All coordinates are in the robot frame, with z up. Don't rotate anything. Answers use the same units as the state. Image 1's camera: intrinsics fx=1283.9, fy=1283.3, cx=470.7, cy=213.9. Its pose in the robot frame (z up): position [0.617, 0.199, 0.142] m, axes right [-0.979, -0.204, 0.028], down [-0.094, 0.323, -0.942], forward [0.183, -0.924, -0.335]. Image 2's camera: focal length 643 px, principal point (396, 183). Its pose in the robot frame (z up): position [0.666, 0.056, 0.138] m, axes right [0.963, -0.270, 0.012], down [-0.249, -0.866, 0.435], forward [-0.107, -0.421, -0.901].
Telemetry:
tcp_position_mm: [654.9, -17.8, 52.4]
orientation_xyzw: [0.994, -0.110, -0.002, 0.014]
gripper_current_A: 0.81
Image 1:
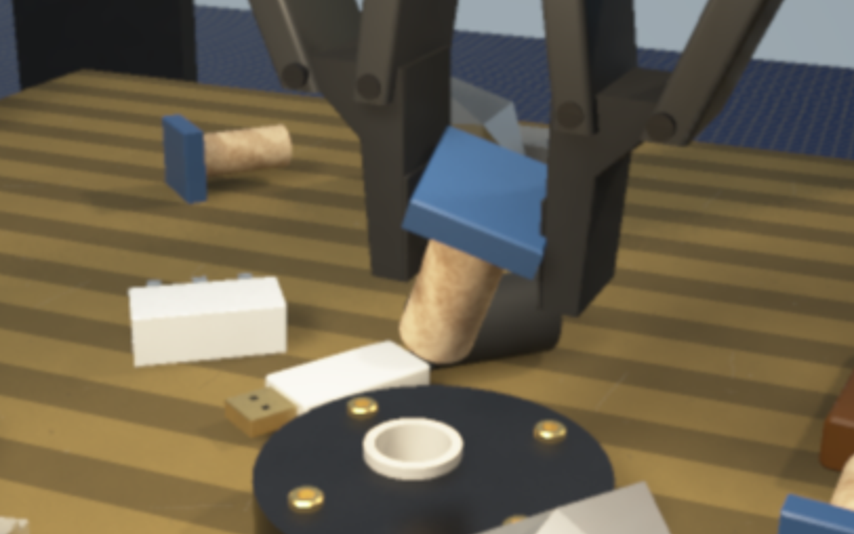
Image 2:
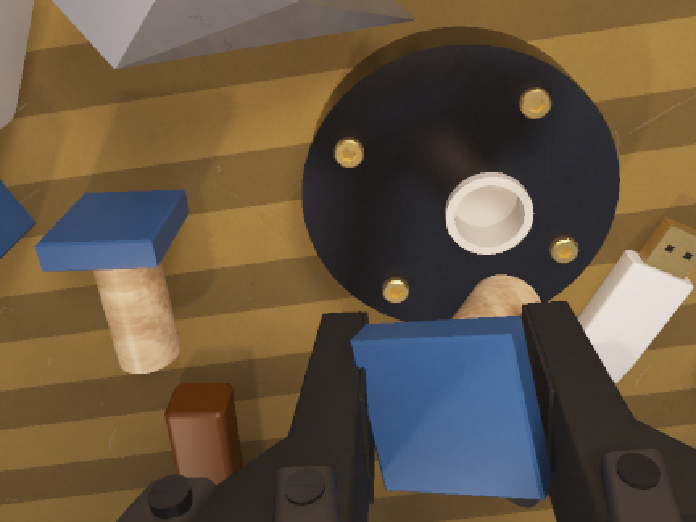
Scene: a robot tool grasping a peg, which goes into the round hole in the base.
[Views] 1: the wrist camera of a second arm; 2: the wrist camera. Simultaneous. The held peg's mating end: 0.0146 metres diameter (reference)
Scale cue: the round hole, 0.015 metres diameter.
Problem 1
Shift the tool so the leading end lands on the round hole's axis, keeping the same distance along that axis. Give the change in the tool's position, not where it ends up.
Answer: [1.8, 10.5, 0.0]

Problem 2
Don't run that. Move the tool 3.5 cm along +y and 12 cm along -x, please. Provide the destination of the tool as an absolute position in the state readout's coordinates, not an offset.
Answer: [534.9, 17.2, 52.4]
